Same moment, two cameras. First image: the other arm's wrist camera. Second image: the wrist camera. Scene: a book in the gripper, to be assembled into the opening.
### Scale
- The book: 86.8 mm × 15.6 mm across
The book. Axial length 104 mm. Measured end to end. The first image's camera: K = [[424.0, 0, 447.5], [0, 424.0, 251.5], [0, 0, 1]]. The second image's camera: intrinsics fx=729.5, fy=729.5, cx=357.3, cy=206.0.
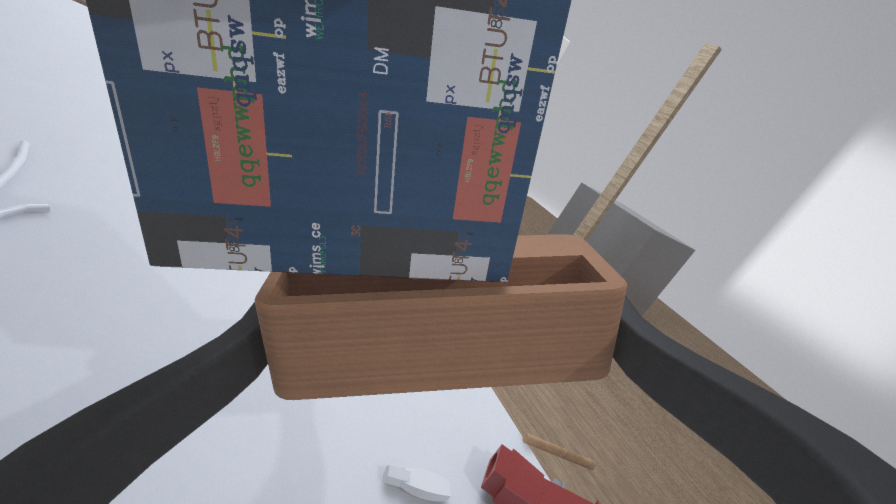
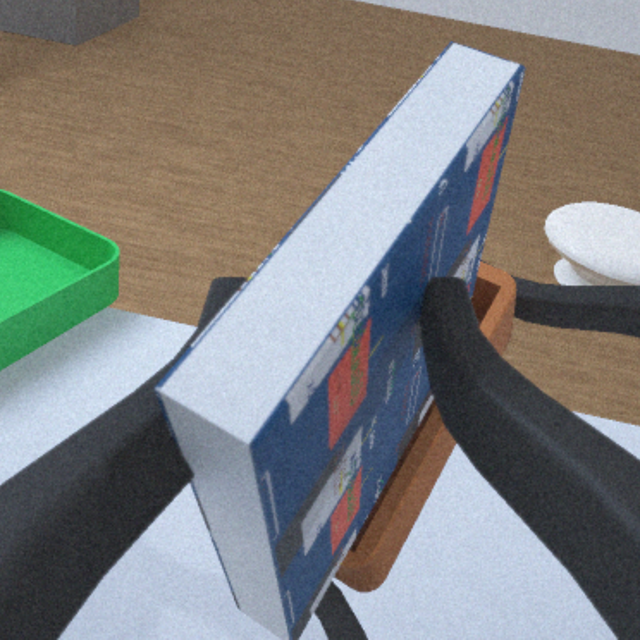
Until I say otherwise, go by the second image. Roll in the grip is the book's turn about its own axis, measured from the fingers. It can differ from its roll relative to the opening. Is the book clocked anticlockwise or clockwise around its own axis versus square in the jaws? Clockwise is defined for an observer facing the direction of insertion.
clockwise
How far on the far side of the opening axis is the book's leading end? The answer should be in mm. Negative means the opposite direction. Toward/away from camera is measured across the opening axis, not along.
-20.3
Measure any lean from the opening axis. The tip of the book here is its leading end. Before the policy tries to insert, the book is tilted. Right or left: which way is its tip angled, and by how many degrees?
Left, 7.7 degrees
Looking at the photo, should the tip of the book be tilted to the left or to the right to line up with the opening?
To the right.
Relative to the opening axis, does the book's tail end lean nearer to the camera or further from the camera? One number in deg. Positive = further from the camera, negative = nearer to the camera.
2.0
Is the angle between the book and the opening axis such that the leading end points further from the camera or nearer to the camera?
nearer
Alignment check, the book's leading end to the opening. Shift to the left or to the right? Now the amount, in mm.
right, 16.6 mm
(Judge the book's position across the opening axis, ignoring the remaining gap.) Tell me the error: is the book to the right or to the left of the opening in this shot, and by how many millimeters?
To the left, 16.6 millimeters
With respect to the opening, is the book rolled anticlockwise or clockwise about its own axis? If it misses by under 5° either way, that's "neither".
neither
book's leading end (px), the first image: [343, 260]
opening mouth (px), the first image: [441, 274]
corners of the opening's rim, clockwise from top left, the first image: [285, 266], [582, 255], [607, 281], [268, 297]
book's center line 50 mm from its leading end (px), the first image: [345, 56]
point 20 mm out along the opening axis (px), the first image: [441, 205]
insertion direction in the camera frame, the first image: [0.00, 0.91, 0.41]
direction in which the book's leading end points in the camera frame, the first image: [-0.13, 0.87, 0.47]
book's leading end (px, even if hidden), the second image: [361, 466]
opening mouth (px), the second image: [408, 391]
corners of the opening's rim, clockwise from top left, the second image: [451, 265], [501, 286], [354, 552], [297, 517]
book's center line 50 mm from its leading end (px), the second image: [367, 369]
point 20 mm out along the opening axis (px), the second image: [404, 359]
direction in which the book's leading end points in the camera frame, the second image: [-0.02, 0.67, 0.74]
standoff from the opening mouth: 5.5 mm
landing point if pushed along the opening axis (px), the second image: [363, 473]
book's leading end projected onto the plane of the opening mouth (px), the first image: [345, 279]
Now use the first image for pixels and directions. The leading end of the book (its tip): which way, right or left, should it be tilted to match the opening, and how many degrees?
Right, 6.3°
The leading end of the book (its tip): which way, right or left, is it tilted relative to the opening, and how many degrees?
Left, 6.3°
